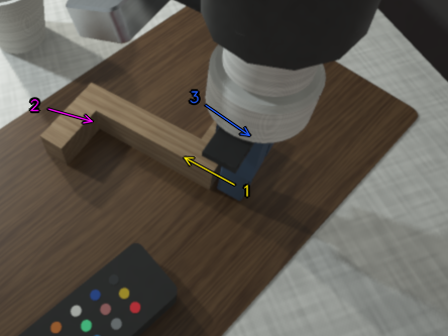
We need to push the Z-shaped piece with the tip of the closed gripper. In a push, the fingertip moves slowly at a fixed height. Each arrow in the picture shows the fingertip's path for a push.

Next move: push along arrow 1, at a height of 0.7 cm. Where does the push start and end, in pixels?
From [234, 184] to [184, 157]

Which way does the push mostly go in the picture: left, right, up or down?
left

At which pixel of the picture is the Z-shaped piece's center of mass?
[147, 133]

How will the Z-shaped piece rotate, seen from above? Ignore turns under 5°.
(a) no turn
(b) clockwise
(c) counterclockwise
a
